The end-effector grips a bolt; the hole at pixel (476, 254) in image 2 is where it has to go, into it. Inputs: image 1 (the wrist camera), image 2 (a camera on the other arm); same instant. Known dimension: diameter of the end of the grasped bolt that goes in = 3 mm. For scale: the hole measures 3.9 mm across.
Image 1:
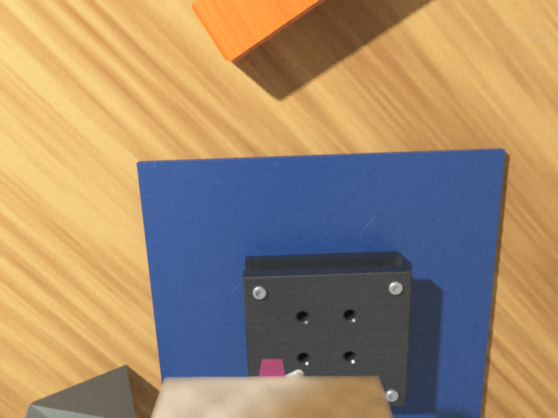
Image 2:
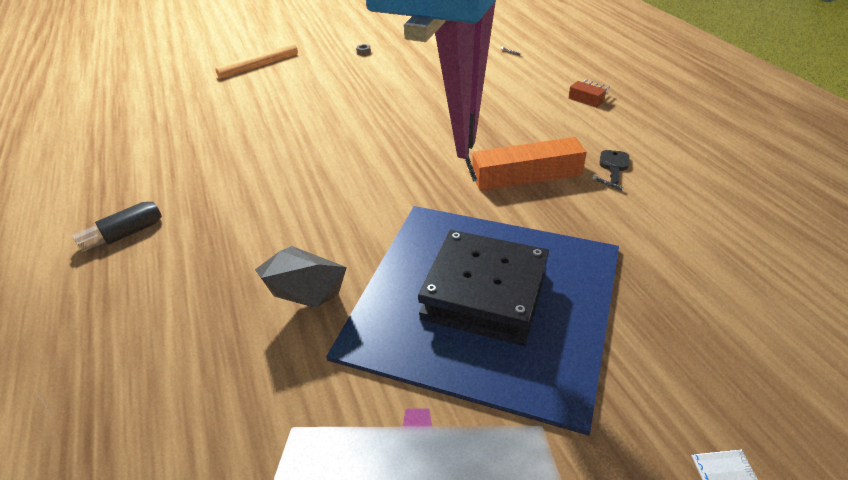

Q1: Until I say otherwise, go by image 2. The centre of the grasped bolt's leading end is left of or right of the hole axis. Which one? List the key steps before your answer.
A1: Tip at [475, 180], hole at [476, 254]
Gap along the axis ≈ 43.6 mm
Pushed straight in, it lands at [473, 244]
Its miss has a component of 2.6 px left
Scale that way ≈ 1.82 px/mm
Offset = 2.6 / 1.82 = 1.4 mm
=> Left
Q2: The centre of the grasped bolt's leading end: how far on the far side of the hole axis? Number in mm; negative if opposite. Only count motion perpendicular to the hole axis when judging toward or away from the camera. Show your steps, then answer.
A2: Image 2: tip at [475, 180], hole at [476, 254]
Image 1: tip at [299, 375], hole at [303, 317]
Let g be the gap along the axis, d the offset away from image 2's camera, and s the offset to the right in image 2
s ≈ -1.4 mm
In image 2 it looks 36.9 mm out along the axis: 0.73 g + 0.69 d = 36.9
In image 1 it looks 14.2 mm out along the axis: 0.47 g - 0.87 d - 0.15 s = 14.2
Solving: g = 43.5 mm, d = 7.4 mm
=> 7.4
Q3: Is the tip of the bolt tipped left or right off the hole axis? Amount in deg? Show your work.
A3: Tip at [475, 180]
10 mm back along its center line: [468, 162]
If it were straight, that would be at [475, 164]
The difference has a component of 7.4 px left
At about 2.01 px/mm, that's 7.4 / 2.01 = 3.7 mm
Its back end leans asin(3.7 / 10) = 22° that way, so its tip points right
=> Right, 22°
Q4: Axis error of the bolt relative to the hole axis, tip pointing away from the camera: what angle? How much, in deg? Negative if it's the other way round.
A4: -28
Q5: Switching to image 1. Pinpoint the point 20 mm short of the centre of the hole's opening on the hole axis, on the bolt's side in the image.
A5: [306, 349]
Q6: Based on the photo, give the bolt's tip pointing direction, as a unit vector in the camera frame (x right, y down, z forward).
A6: [0.47, 0.07, 0.88]
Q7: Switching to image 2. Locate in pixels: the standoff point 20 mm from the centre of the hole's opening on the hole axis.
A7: [476, 226]
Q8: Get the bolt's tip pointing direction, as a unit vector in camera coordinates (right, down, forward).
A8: [0.36, 0.91, 0.19]
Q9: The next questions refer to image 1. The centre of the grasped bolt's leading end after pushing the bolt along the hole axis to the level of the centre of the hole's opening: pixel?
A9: [292, 299]
